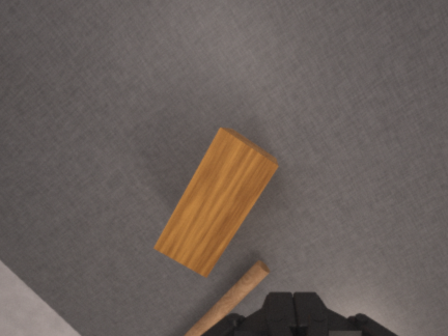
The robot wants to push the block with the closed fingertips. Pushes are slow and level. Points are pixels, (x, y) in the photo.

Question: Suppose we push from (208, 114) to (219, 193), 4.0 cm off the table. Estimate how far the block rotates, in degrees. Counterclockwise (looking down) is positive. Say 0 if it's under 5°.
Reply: -17
